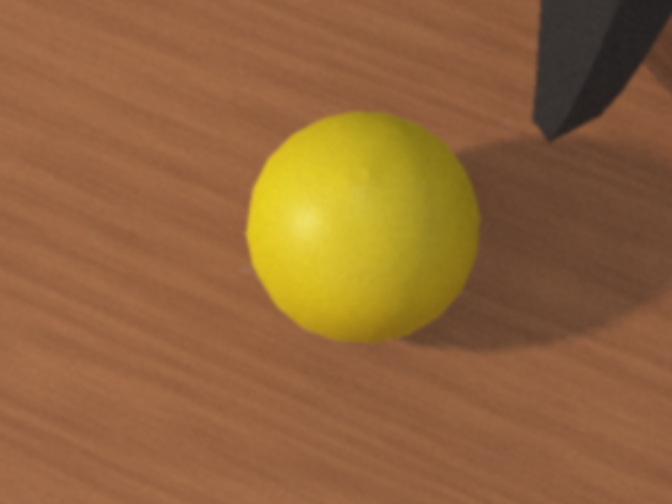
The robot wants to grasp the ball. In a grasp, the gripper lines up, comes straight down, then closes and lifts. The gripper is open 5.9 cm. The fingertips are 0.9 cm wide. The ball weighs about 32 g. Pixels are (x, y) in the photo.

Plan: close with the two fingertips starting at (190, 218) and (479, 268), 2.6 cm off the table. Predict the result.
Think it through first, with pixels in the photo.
Way in: clear.
The fingers overlap it by 2.1 cm from their tips.
Width at the pads: 4.5 cm
Once gripped, the pads press on it about 15° from head-on.
Weight: about 32 g
Center of mass: (364, 226), 0.6 cm horizontally from the middle of where it's gripped
The pads can hold that.
Answer: It's held firmly, and lifts cleanly.
